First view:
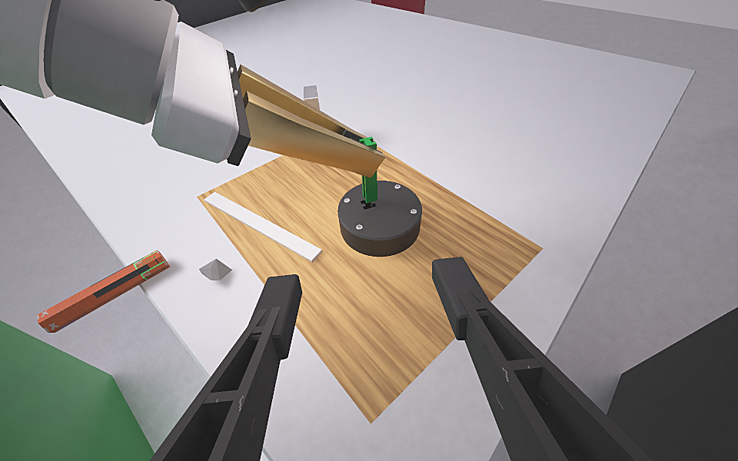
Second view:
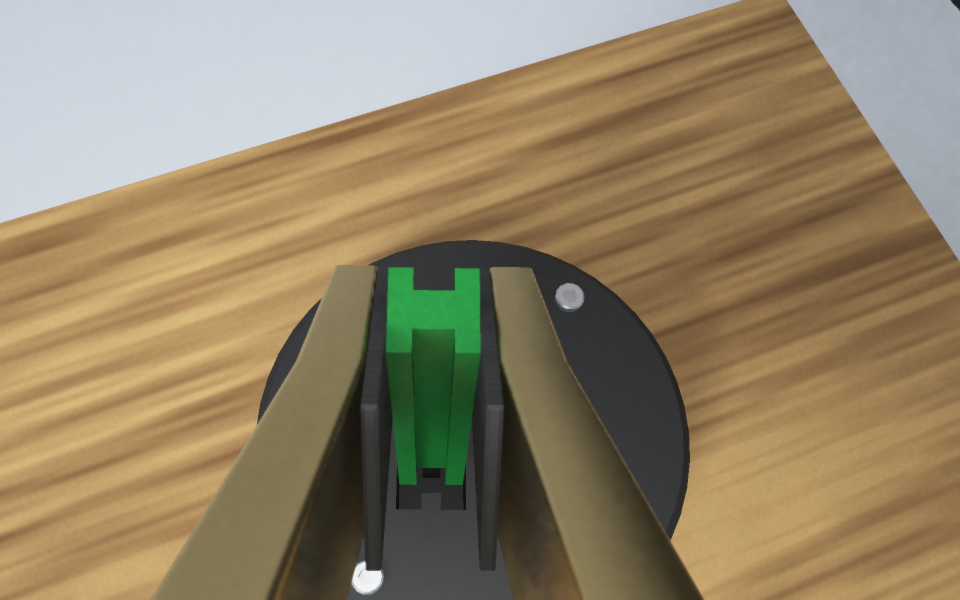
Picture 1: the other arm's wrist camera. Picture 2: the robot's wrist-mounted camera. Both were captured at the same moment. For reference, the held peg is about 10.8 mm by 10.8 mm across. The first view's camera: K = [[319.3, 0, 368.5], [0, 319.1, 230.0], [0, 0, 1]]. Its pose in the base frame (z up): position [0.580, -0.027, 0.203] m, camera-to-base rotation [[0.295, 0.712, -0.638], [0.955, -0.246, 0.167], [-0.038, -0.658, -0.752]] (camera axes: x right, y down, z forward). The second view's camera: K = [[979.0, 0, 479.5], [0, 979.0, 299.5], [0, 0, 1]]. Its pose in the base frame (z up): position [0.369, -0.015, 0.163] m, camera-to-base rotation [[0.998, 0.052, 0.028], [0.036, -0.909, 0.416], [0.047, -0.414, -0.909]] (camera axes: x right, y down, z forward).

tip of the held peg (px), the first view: (370, 198)
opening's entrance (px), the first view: (368, 203)
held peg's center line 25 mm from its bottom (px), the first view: (369, 177)
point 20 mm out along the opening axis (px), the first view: (367, 187)
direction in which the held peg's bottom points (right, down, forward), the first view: [0.03, 0.66, 0.75]
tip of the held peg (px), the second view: (431, 454)
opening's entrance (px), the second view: (431, 475)
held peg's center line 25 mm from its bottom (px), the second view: (432, 408)
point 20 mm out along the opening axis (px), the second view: (431, 443)
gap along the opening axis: 6.5 mm
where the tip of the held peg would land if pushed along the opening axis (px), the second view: (431, 463)
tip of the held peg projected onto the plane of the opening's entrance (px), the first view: (370, 203)

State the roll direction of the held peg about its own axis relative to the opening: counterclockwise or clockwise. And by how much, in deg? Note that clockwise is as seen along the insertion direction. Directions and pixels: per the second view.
0°

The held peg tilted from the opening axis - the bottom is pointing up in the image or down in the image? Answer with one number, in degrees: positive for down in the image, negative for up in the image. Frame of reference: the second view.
0

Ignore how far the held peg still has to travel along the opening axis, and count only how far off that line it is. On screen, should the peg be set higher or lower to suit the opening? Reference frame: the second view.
lower

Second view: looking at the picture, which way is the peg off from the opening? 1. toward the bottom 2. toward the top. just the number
2

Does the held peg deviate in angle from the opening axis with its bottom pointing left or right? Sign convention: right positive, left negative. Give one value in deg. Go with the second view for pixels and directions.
0
